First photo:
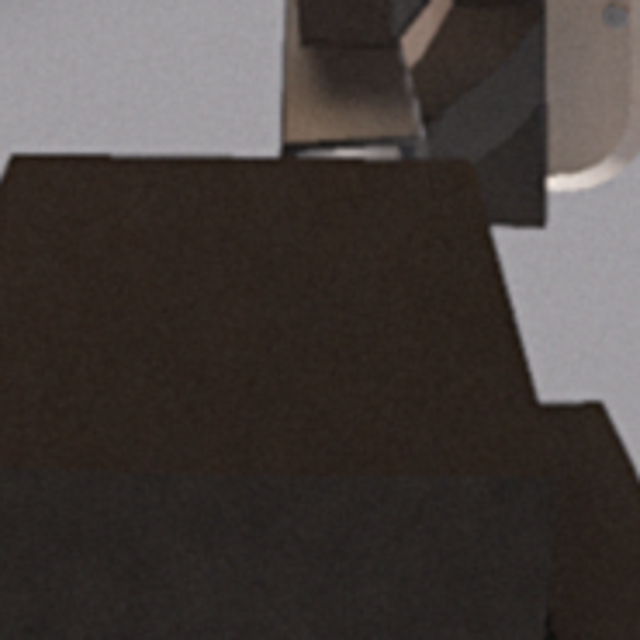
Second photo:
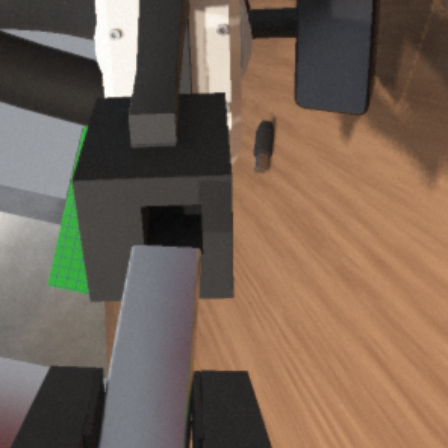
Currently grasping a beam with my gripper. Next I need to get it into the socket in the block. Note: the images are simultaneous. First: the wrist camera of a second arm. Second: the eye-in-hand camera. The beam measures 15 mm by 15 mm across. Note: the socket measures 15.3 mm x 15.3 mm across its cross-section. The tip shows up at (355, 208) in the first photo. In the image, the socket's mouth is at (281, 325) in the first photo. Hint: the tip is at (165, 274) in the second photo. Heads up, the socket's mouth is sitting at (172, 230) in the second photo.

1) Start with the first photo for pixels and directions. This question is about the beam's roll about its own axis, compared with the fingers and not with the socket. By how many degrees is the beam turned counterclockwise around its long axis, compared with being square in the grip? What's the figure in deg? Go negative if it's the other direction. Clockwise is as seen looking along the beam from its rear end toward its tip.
0

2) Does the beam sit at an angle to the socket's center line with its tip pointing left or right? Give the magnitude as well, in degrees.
0°

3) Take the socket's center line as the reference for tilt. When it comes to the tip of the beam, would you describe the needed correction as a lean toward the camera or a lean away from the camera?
Away

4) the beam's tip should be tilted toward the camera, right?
no

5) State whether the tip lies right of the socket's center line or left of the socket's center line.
Right

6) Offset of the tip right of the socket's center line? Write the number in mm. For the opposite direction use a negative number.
7

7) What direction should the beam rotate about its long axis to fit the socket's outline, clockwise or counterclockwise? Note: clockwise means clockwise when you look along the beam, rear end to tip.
Counterclockwise

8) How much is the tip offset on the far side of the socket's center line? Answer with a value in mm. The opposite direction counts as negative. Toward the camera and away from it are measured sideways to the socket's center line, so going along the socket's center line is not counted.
1
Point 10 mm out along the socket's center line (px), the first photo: (282, 278)
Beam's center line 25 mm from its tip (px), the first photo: (348, 137)
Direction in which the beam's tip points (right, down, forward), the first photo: [-0.01, 0.28, -0.96]
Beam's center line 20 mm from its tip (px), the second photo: (158, 335)
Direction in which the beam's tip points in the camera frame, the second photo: [0.07, -0.59, 0.81]
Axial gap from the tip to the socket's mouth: 29 mm
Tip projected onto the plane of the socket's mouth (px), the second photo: (170, 206)
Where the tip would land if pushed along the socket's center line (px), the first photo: (366, 327)

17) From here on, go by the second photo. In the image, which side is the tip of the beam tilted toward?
Right

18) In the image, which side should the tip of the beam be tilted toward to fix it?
Left
